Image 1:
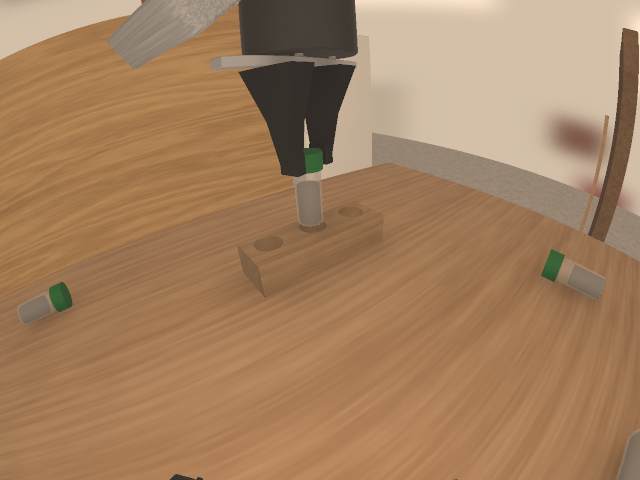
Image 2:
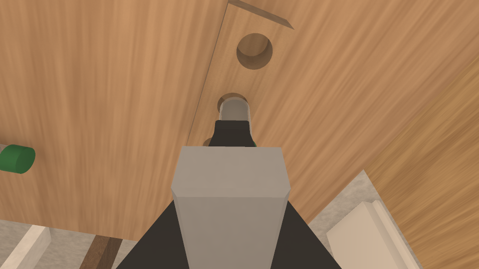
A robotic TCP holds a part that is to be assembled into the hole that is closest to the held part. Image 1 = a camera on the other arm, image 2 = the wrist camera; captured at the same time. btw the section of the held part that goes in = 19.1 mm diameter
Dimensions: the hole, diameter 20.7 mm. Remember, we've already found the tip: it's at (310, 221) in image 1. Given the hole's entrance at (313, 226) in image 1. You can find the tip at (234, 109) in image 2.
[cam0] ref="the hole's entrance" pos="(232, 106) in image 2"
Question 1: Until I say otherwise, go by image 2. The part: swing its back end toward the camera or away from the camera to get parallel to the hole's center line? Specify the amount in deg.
0.0°

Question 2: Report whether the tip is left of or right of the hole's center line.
right

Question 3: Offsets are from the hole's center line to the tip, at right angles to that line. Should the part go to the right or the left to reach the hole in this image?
The left

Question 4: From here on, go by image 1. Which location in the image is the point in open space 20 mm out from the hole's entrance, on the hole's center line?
(311, 201)

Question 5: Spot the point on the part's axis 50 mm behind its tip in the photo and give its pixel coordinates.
(305, 156)

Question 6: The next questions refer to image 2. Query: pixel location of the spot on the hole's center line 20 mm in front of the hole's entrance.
(232, 124)

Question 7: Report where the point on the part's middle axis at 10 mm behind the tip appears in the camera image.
(234, 117)

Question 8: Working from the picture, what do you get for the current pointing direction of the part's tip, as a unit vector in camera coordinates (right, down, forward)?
[-0.02, -0.61, 0.79]

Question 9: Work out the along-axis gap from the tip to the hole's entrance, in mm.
4 mm

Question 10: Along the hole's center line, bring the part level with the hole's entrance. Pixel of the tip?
(234, 106)

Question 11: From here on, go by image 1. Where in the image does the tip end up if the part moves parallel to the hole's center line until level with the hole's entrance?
(311, 225)

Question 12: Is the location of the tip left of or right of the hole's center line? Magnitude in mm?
left, 1 mm
